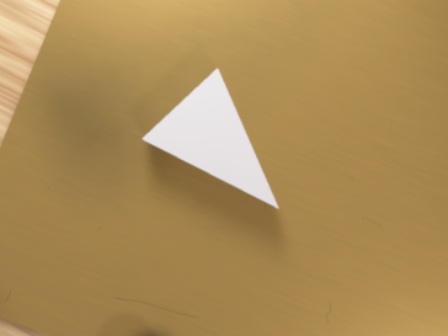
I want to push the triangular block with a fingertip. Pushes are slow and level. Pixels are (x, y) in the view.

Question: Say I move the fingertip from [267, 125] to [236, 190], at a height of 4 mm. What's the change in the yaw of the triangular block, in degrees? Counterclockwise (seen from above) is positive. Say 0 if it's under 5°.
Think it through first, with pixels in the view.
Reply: In the view, it goes mostly down.
The center of mass is at [213, 138].
The push's line passes right of the center of mass.
Pushing down, right of the center of mass, turns it clockwise.
Answer: -35
